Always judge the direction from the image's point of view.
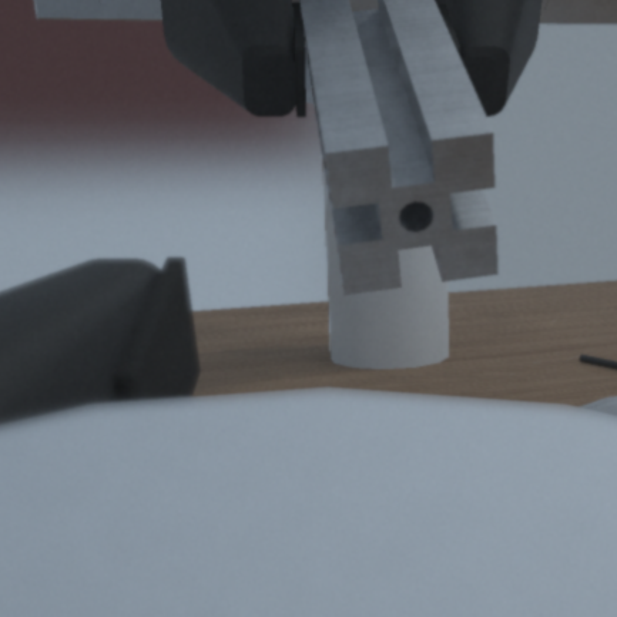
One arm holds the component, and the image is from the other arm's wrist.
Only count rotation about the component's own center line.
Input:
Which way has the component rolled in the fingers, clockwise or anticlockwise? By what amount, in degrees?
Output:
7° anticlockwise
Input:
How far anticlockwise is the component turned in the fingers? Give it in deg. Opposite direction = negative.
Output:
7
